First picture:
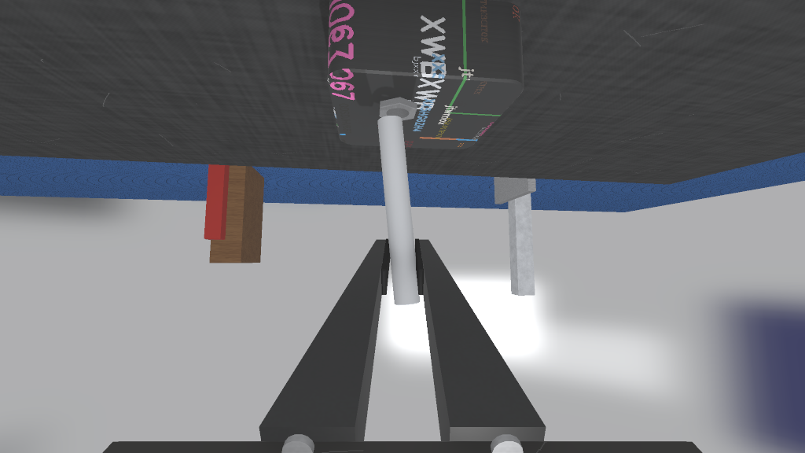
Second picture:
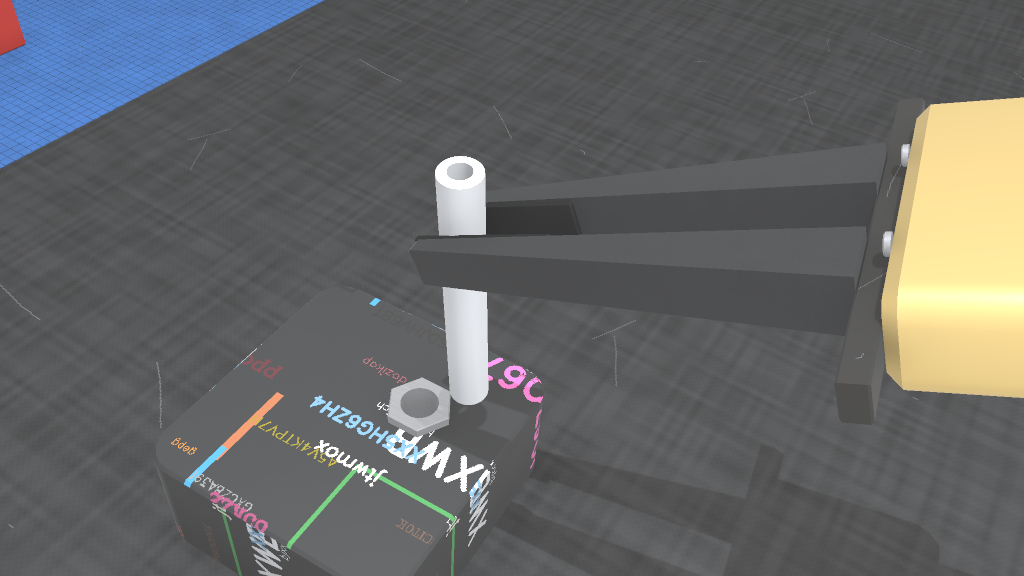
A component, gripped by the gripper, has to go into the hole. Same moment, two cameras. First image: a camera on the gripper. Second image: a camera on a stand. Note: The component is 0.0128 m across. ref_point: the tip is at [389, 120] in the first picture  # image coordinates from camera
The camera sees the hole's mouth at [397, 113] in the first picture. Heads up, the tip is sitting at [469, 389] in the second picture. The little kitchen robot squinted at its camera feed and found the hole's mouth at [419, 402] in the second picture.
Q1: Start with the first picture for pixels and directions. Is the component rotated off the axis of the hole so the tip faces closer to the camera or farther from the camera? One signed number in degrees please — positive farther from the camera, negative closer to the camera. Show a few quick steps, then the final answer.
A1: If it were straight, the component would be seen about 66° from end-on
It's seen about 67° from end-on
Its back end leans 67 - 66 = 1° farther from the camera, so its tip points closer to the camera
Answer: -1
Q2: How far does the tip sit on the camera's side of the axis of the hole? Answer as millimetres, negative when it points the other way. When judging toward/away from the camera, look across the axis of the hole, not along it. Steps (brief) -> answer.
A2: The first picture: tip at [389, 120], hole at [397, 113]
The second picture: tip at [469, 389], hole at [419, 402]
Let g be the gap along the axis, d the offset away from the first picture's camera, and s the offset to the right in the first picture
s ≈ -4.3 mm
In the first picture it looks 3.7 mm out along the axis: 0.9 g + 0.43 d + 0.01 s = 3.7
In the second picture it looks 16.3 mm across the axis (right is positive): -0.87 d - 0.5 s = 16.3
Solving: g = 11.9 mm, d = -16.3 mm
Answer: 16.3
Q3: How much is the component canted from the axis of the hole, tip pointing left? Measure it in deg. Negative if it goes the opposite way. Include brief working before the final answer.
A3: Tip at [389, 120]
50 mm back along its center line: [398, 215]
If it were straight, that would be at [389, 215]
The difference has a component of 9.5 px right
At about 1.98 px/mm, that's 9.5 / 1.98 = 4.8 mm
Its back end leans asin(4.8 / 50) = 6° that way, so its tip points left
Answer: 6
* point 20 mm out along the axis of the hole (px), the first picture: [397, 147]
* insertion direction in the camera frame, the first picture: [0.00, -0.99, 0.11]
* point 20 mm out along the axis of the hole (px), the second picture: [419, 363]
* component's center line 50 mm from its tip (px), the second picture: [464, 287]
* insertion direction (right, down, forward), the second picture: [-0.06, 0.73, 0.68]
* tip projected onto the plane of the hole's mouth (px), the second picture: [468, 411]
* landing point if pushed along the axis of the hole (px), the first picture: [389, 99]
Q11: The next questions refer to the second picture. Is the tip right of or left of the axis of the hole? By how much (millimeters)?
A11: right, 16.5 mm
